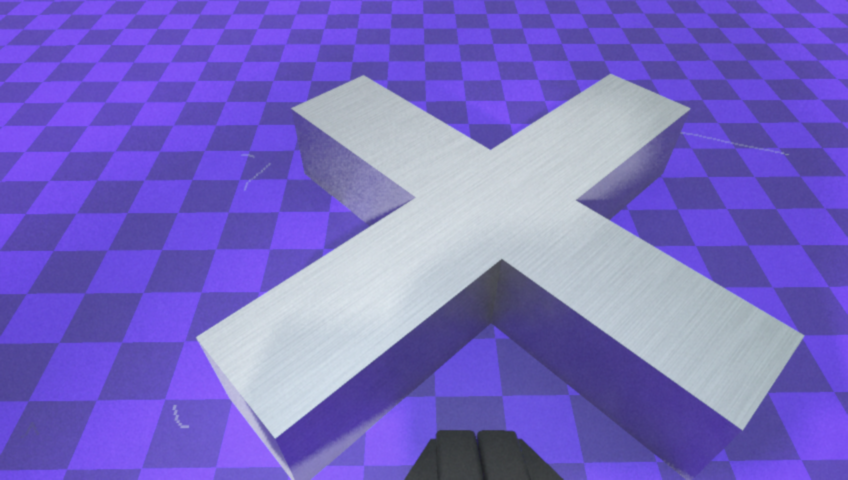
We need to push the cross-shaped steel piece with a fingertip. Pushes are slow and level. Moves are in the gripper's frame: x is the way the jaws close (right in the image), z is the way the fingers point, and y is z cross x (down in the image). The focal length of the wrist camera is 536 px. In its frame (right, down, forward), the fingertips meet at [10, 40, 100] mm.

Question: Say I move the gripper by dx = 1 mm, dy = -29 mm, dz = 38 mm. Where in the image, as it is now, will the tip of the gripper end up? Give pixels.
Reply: [465, 260]

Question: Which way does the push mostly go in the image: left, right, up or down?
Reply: up

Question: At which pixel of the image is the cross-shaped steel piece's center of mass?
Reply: [490, 234]

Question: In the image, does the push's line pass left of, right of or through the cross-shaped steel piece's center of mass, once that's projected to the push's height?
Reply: Left of it

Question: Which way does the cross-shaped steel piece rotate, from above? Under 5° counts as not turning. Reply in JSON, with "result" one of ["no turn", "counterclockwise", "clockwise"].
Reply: {"result": "clockwise"}

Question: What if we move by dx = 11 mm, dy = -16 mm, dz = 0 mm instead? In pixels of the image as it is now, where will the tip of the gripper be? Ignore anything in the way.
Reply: [539, 370]

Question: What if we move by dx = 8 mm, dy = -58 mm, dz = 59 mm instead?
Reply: [487, 141]

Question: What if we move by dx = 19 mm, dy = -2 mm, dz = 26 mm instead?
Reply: [544, 381]
